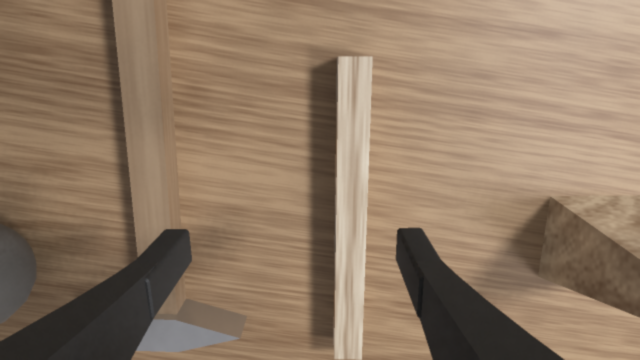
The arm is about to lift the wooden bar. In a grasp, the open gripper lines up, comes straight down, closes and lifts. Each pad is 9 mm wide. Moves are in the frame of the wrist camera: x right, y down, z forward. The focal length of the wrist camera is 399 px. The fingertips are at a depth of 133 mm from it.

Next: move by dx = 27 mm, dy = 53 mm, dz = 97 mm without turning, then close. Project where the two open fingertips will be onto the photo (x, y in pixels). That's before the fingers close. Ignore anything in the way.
(291, 310) and (409, 309)

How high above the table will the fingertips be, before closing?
25 mm

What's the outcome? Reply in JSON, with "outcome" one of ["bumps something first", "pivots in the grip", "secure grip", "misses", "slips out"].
{"outcome": "misses"}

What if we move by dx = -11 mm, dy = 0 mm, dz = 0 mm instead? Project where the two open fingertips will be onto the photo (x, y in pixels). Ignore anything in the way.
(157, 245) and (362, 244)

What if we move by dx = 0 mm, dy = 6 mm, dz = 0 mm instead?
(191, 263) and (395, 262)

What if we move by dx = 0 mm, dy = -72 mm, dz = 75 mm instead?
(237, 83) and (368, 82)

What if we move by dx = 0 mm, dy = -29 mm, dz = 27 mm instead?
(212, 162) and (383, 161)

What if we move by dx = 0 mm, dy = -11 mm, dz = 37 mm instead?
(219, 205) and (379, 204)

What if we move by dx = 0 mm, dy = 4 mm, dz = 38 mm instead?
(219, 241) and (379, 240)

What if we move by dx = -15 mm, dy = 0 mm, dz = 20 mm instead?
(169, 237) and (347, 236)
